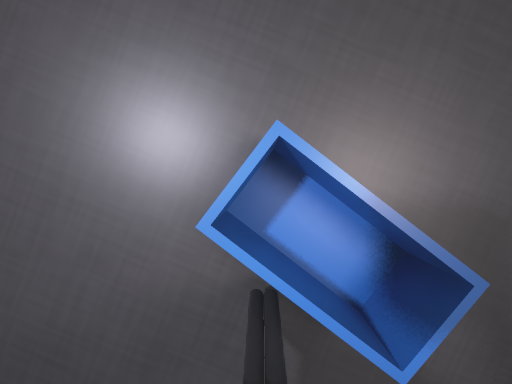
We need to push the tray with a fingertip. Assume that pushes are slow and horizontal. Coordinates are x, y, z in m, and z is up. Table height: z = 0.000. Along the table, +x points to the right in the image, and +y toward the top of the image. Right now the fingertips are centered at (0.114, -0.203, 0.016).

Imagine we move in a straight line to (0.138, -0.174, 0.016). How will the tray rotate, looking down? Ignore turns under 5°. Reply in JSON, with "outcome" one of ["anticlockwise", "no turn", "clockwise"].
{"outcome": "no turn"}

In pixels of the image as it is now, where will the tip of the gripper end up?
(313, 247)

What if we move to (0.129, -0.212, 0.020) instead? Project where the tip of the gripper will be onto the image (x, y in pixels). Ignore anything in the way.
(294, 328)

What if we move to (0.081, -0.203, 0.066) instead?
(159, 380)

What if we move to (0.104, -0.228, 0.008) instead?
(243, 345)
